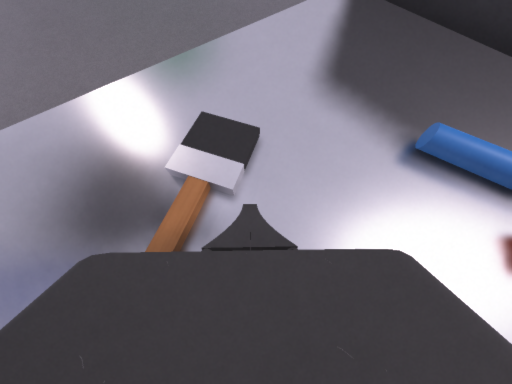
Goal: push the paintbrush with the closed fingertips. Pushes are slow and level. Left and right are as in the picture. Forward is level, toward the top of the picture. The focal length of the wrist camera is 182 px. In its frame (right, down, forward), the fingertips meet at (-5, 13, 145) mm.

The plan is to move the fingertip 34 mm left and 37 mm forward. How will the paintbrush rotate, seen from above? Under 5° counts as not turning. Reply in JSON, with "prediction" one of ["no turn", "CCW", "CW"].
{"prediction": "CCW"}
